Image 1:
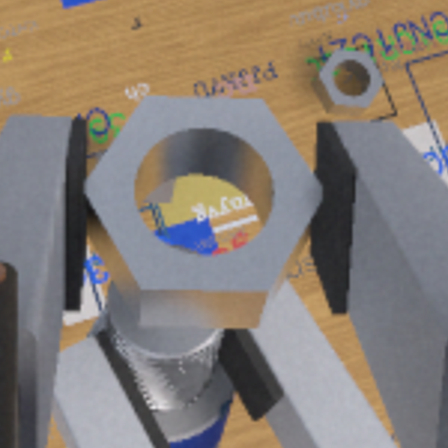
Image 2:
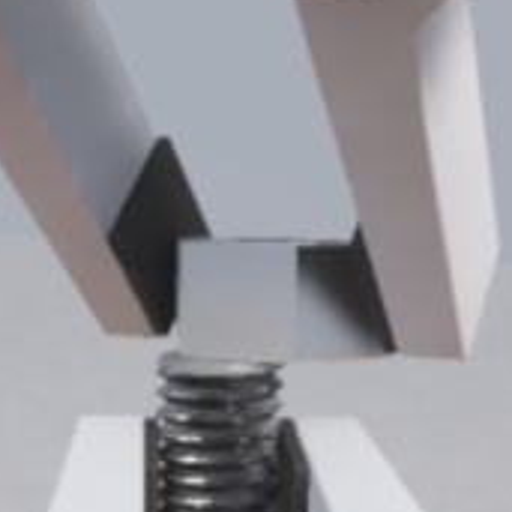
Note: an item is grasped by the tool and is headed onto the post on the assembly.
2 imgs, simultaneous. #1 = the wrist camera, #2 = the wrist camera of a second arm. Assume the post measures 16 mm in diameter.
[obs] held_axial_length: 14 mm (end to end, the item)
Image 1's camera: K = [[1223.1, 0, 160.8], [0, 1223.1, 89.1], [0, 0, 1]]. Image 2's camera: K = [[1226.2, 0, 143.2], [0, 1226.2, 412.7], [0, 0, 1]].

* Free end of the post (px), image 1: x=167, y=299
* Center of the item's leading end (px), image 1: x=197, y=233
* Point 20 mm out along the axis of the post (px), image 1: x=173, y=237
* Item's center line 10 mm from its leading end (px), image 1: x=202, y=202
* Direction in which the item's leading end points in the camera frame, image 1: [-0.03, 0.49, 0.87]
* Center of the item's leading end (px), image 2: x=279, y=349
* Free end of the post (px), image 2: x=220, y=356
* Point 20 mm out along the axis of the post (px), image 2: x=223, y=188
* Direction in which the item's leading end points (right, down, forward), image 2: [-0.01, 0.98, 0.17]
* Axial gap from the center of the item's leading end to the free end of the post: 0 mm
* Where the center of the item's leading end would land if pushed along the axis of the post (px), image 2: x=279, y=350
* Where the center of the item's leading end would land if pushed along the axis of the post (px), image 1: x=197, y=234

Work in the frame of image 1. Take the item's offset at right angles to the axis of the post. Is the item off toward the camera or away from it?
away

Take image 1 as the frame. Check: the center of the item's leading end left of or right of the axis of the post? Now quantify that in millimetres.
Right, 3 mm

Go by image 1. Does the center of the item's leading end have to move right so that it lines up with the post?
No

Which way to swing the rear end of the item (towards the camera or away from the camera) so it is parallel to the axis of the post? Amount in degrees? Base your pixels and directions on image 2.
0°

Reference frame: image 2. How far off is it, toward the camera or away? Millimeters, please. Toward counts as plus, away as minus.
-6 mm

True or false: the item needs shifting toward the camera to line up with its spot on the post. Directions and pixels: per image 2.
True
